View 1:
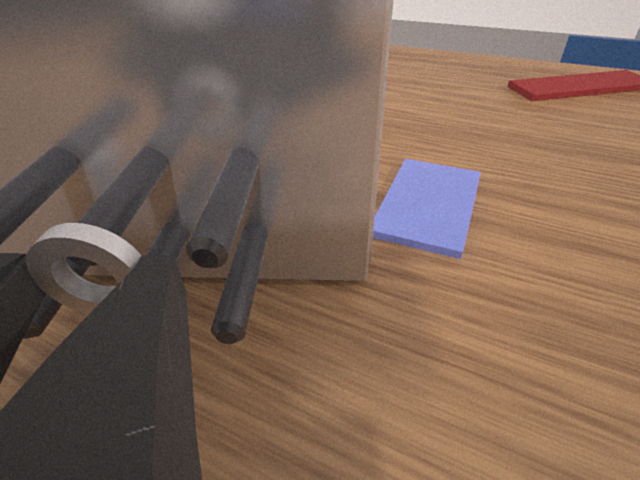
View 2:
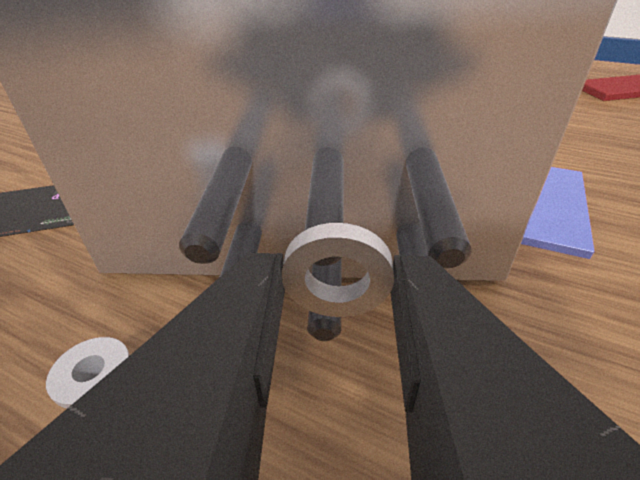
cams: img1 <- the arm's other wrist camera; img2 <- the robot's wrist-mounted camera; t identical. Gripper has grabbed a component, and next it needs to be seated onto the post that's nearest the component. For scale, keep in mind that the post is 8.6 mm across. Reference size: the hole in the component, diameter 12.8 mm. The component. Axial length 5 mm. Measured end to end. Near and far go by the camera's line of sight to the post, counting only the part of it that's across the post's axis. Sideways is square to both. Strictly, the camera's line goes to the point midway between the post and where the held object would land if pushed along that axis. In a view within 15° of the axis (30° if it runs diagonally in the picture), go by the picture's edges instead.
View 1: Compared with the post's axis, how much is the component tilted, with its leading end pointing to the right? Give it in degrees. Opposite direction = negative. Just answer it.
1
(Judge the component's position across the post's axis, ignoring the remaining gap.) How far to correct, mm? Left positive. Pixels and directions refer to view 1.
3.6 mm
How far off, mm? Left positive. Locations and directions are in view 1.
-3.6 mm
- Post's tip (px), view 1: [79, 256]
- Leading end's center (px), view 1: [97, 264]
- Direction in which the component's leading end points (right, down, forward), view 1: [0.07, -0.64, 0.77]
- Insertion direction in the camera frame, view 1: [0.04, -0.64, 0.77]
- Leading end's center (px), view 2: [337, 264]
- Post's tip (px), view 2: [322, 256]
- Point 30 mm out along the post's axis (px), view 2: [314, 394]
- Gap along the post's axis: 0.4 mm
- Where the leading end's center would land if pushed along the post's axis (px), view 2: [338, 263]
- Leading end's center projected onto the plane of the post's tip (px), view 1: [98, 263]
